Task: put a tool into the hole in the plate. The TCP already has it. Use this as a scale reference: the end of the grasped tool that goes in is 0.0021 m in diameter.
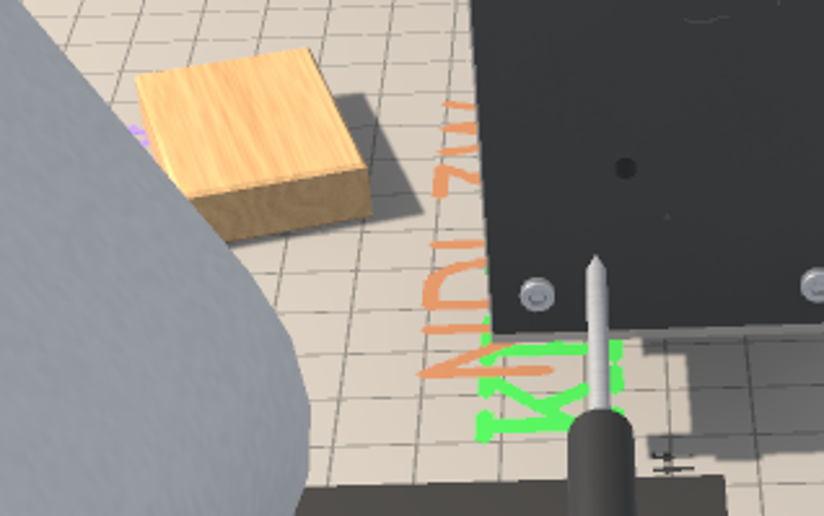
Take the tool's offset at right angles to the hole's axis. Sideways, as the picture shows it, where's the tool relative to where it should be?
Too far left
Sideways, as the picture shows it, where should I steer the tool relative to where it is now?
Further right
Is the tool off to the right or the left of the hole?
It's off to the left.
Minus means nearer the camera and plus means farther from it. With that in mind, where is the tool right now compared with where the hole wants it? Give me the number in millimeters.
+2 mm
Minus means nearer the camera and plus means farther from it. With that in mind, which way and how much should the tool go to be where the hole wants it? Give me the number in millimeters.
-2 mm
